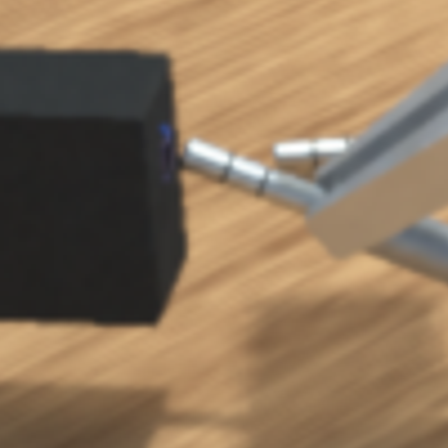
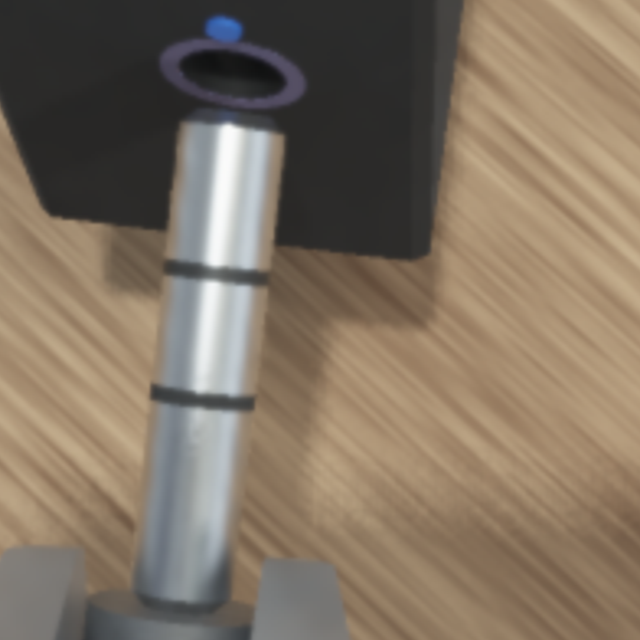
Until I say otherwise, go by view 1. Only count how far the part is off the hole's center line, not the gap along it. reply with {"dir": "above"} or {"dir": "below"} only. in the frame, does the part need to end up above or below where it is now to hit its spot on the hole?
{"dir": "below"}

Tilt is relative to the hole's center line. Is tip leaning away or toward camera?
toward

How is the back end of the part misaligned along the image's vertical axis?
Tilted down

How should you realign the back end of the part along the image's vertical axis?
Tilt it up

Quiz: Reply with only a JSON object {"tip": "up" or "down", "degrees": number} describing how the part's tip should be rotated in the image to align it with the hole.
{"tip": "down", "degrees": 19}
